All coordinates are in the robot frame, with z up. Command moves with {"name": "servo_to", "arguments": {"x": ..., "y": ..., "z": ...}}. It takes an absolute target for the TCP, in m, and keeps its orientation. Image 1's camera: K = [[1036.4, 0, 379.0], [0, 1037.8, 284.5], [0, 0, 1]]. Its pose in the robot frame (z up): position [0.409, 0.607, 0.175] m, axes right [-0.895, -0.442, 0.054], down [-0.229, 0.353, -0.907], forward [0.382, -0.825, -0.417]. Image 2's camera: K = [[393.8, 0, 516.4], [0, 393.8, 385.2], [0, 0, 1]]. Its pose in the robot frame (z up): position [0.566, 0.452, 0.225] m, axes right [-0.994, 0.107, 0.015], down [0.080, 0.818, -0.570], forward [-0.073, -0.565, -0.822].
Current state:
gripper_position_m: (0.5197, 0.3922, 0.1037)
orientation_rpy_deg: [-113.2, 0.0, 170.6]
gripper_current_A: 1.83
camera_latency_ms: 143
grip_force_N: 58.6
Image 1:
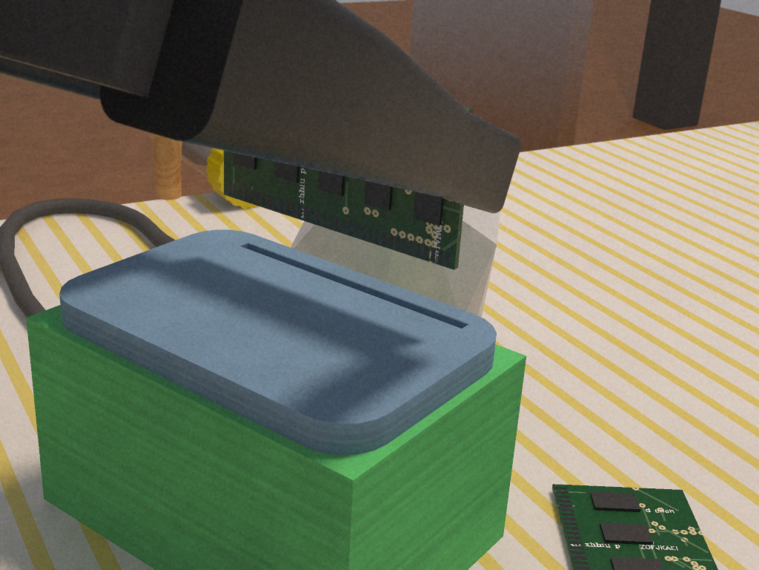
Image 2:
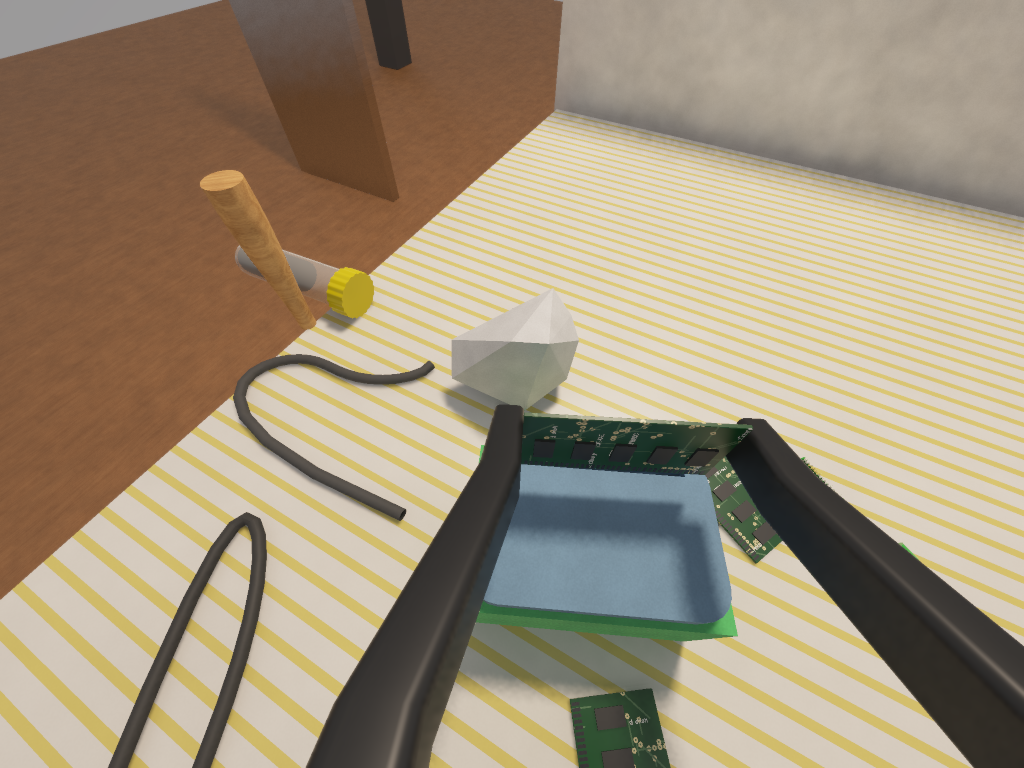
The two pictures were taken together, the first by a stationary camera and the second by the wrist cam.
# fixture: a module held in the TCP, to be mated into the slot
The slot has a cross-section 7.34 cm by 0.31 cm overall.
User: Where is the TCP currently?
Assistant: (0.5197, 0.3922, 0.1037)

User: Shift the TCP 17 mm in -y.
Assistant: {"name": "servo_to", "arguments": {"x": 0.5197, "y": 0.3752, "z": 0.1037}}

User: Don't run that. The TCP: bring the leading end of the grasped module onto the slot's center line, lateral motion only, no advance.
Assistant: {"name": "servo_to", "arguments": {"x": 0.5193, "y": 0.3844, "z": 0.1037}}

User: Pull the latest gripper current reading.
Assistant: 1.83 A
